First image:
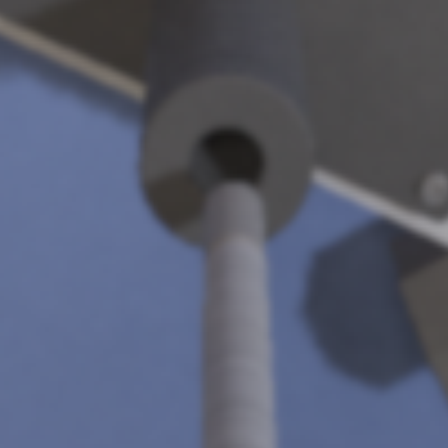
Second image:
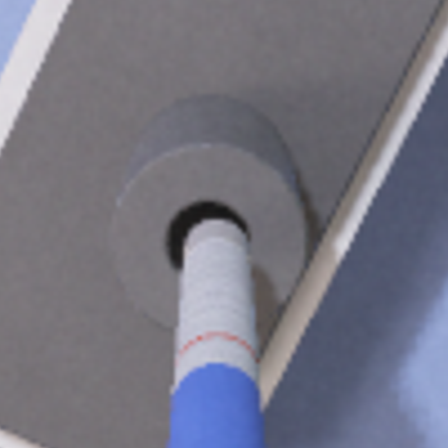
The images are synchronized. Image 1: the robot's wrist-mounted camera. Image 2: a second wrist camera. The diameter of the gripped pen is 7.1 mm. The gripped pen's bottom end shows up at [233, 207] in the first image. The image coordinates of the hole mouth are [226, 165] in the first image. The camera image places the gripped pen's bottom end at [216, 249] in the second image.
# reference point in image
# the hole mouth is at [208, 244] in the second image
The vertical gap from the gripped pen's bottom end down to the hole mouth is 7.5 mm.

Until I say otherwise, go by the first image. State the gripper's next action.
Shift the gripped pen 0.9 mm toward the viewer. Then slide it straight in.
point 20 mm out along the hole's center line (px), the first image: [227, 264]
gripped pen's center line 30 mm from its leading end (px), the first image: [236, 382]
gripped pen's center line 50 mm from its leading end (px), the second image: [217, 364]
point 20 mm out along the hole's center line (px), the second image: [208, 281]
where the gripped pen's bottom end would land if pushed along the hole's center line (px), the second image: [216, 237]
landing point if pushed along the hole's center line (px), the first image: [232, 172]
